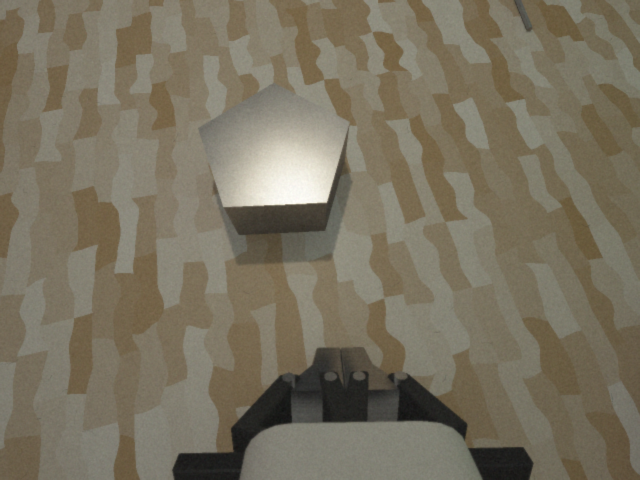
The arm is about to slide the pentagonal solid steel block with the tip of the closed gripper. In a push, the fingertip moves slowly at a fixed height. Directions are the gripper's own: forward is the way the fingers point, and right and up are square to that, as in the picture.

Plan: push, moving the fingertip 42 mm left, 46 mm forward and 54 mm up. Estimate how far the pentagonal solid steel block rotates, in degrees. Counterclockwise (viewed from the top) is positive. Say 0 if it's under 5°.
-14

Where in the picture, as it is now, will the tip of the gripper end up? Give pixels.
(250, 213)

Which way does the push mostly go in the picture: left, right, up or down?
up

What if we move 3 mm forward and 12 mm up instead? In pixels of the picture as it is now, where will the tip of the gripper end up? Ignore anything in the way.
(340, 335)
